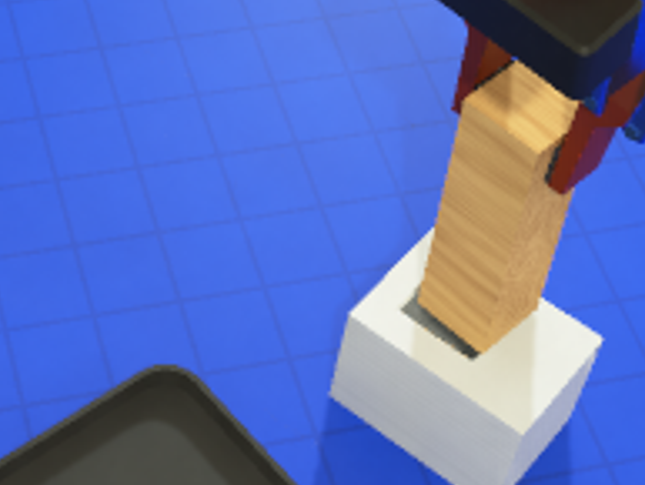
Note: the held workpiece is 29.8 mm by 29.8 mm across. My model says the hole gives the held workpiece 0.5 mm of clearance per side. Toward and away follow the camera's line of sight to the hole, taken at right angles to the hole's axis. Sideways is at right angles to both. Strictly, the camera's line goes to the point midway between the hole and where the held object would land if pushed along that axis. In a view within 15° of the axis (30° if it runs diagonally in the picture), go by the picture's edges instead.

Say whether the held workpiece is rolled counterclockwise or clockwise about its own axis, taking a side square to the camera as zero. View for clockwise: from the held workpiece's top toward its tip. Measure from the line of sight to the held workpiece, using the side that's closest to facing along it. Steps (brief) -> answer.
Across its tip, its midline runs from (445, 280) to (510, 331)
Square to the camera, that would run from (435, 293) to (519, 317)
So it's rolled about 29° clockwise
So: clockwise
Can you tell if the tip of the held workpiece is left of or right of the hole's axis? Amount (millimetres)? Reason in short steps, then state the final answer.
Tip at (477, 305), hole at (460, 306)
Gap along the axis ≈ 0.8 mm
Pushed straight in, it lands at (476, 306)
Its miss has a component of 15.7 px right
Scale that way ≈ 2.91 px/mm
Offset = 15.7 / 2.91 = 5.4 mm
So: right, 5.4 mm
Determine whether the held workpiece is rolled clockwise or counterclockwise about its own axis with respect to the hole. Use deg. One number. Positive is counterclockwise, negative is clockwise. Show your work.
Across its tip, its midline runs from (445, 280) to (510, 331)
Matched to the hole, that would run from (442, 283) to (513, 328)
So it's rolled about 7° clockwise
So: -7
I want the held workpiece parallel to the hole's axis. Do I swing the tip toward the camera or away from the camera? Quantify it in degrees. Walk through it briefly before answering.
Tip at (477, 305)
50 mm back along its center line: (502, 213)
If it were straight, that would be at (507, 216)
The difference has a component of 2.1 px away from the camera
At about 2.3 px/mm, that's 2.1 / 2.3 = 0.9 mm
Its top leans asin(0.9 / 50) = 1° that way, so its tip points toward the camera
So: away, 1°
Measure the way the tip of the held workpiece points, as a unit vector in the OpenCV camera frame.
[-0.05, 0.69, 0.72]
